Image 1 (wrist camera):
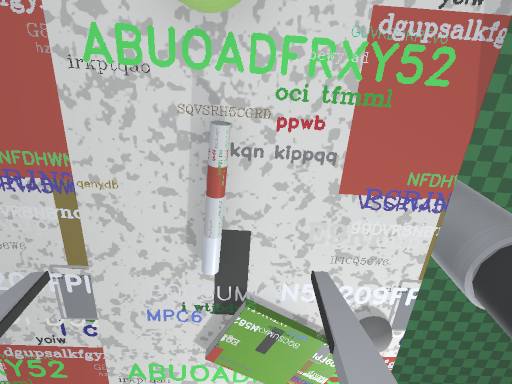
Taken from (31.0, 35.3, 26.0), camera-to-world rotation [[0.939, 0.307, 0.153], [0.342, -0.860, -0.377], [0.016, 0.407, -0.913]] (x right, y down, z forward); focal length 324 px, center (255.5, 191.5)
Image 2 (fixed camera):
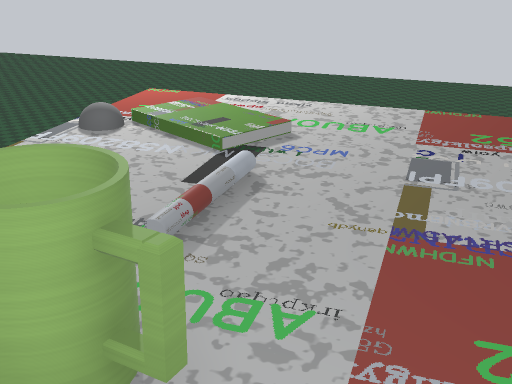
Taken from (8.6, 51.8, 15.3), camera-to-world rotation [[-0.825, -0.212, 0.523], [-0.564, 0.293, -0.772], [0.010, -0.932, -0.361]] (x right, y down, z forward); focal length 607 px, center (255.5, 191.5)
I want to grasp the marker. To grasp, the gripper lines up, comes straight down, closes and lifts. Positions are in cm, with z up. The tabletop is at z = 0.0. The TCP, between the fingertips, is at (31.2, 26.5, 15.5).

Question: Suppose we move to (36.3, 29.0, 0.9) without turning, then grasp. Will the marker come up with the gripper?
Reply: No.
